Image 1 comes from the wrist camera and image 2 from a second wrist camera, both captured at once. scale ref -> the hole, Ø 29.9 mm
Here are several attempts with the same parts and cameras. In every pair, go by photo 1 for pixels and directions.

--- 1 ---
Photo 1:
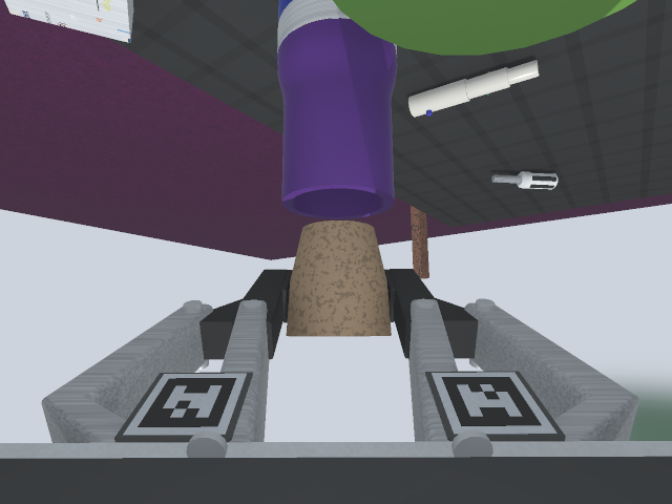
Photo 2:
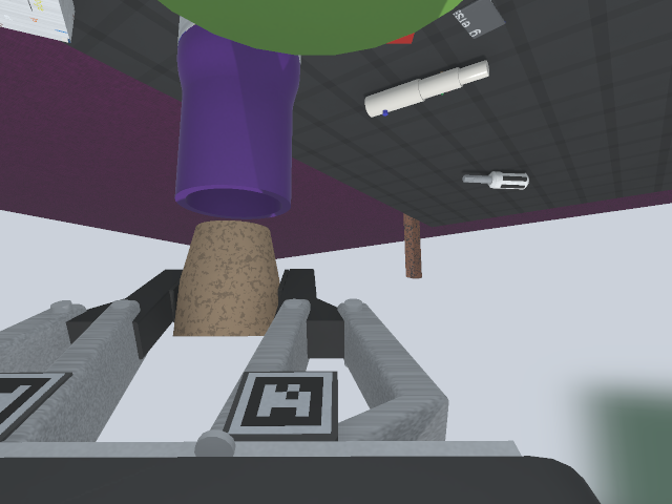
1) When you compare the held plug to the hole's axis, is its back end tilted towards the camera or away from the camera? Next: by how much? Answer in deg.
0°

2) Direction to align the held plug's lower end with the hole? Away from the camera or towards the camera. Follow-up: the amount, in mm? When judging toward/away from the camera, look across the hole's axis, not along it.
0.0 mm

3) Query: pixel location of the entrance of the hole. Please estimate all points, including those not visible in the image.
(337, 204)

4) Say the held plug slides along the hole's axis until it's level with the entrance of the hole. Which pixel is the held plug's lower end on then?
(337, 204)

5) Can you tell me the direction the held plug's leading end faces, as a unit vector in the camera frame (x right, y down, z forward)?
[0.00, -0.98, 0.19]

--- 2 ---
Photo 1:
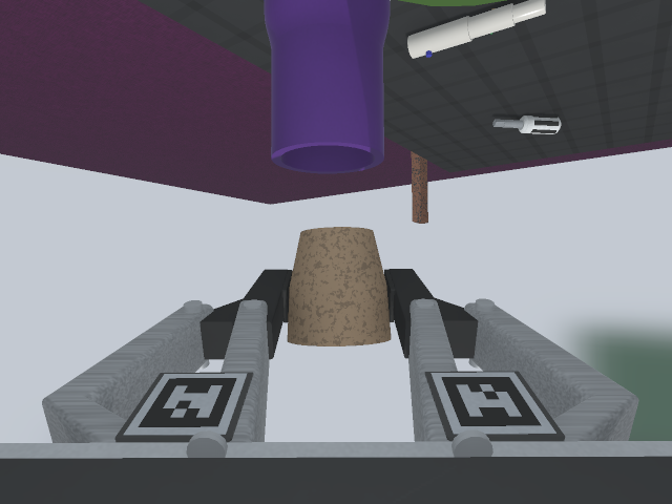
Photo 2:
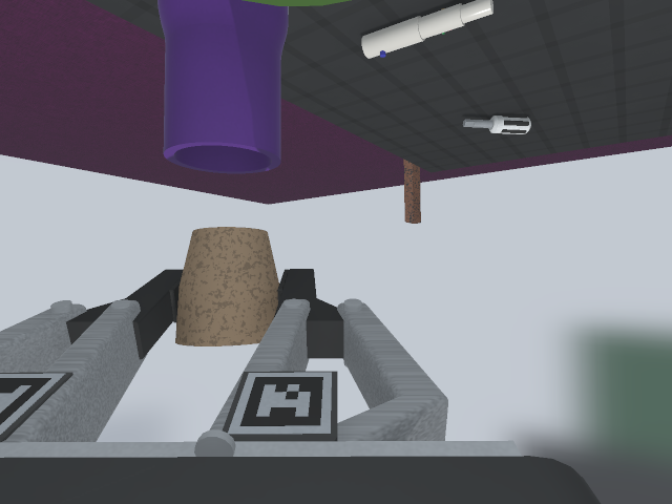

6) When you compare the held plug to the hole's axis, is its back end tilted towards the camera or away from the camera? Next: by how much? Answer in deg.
2° towards

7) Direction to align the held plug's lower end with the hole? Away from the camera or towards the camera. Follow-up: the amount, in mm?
1.6 mm away

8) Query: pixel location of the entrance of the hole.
(327, 160)

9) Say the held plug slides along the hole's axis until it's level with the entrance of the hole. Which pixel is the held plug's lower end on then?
(336, 158)

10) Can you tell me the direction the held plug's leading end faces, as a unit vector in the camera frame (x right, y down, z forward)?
[-0.02, -1.00, 0.09]

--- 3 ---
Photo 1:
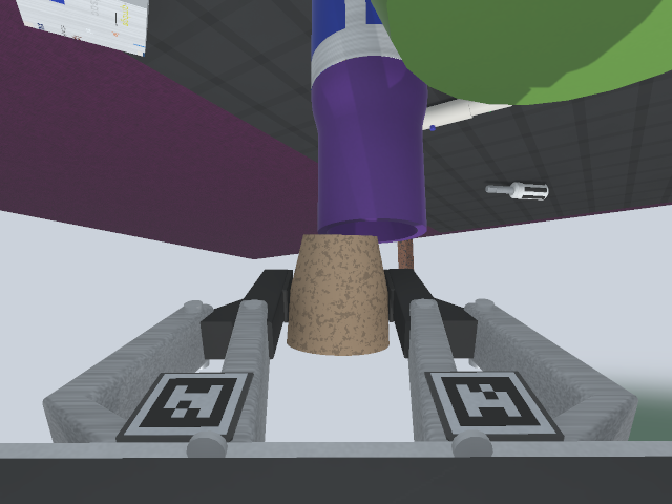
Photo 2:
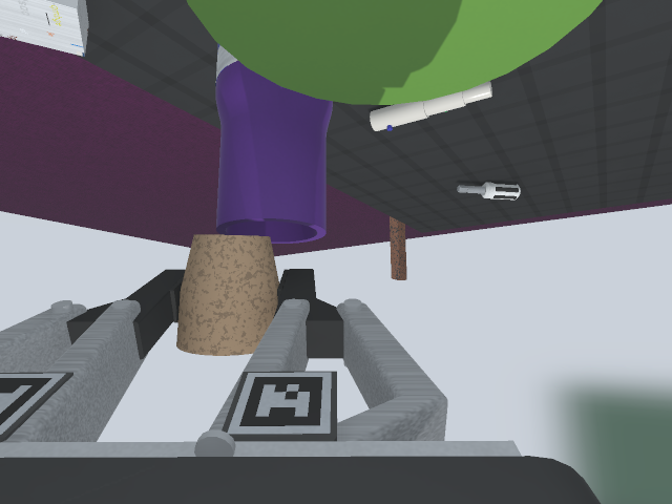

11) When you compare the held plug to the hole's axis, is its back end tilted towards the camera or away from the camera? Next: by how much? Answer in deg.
12° away

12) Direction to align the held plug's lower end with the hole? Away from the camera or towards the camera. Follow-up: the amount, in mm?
9.8 mm away

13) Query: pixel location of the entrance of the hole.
(371, 232)

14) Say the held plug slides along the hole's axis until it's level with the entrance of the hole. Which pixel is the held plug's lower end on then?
(340, 225)

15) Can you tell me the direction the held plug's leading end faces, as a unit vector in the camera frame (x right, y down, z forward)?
[0.02, -1.00, -0.02]

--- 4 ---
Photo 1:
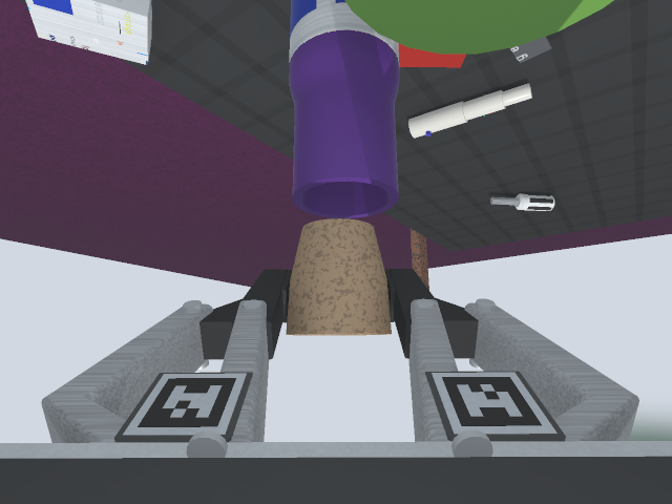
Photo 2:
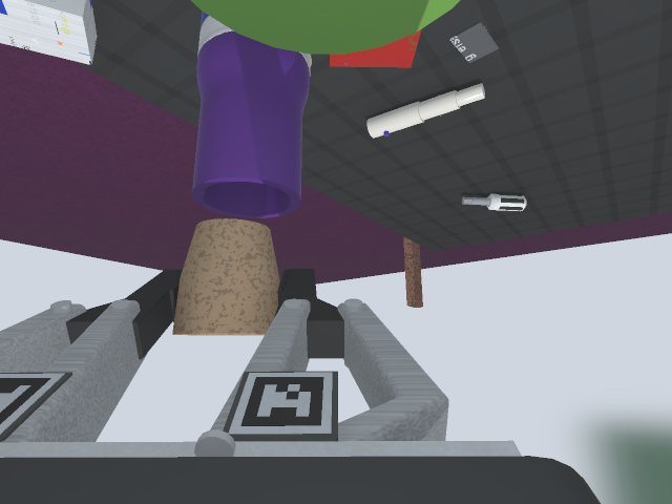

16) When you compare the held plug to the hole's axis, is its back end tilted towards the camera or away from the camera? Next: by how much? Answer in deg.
3° away

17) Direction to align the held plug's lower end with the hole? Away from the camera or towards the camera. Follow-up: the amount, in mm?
5.7 mm away

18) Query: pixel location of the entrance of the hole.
(345, 200)

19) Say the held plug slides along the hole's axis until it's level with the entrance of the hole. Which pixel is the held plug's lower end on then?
(337, 193)

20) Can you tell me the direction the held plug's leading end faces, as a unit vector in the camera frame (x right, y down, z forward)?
[0.00, -0.98, 0.22]
